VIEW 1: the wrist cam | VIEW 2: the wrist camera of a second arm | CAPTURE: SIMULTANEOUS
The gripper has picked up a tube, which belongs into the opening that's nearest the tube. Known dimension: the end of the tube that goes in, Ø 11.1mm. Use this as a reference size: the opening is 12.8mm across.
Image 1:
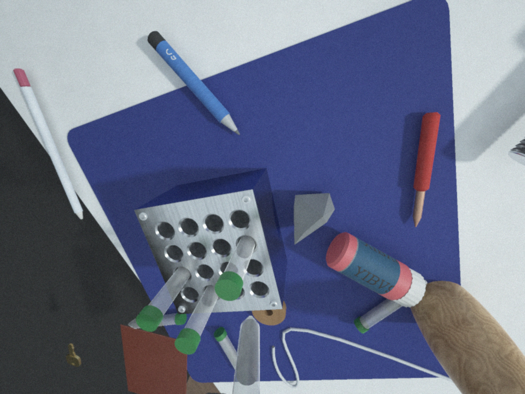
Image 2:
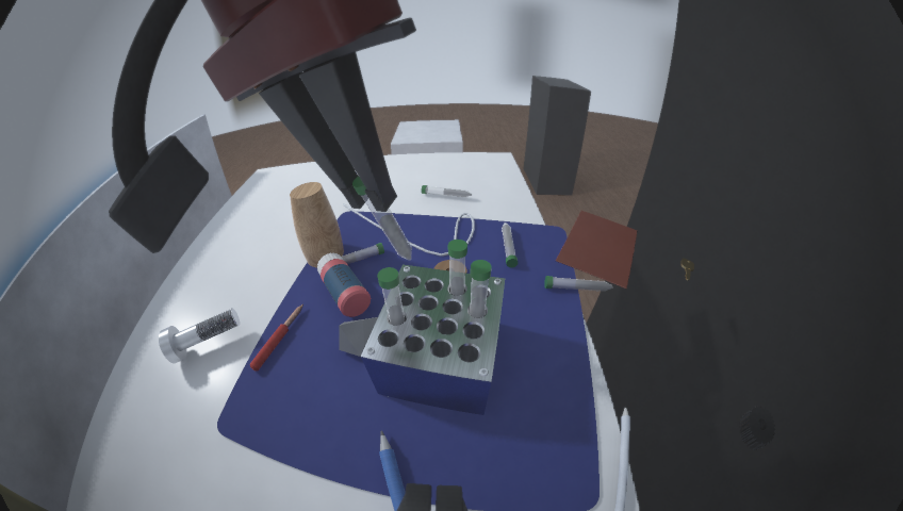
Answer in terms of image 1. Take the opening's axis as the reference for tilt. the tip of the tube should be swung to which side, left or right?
right
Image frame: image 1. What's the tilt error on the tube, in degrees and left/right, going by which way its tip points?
7° left
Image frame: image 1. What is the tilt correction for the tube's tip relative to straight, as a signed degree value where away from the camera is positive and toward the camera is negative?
-17°
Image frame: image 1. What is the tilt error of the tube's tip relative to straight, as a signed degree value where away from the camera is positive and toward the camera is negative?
+17°
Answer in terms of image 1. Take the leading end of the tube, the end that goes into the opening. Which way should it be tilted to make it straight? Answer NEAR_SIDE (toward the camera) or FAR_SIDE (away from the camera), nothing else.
NEAR_SIDE
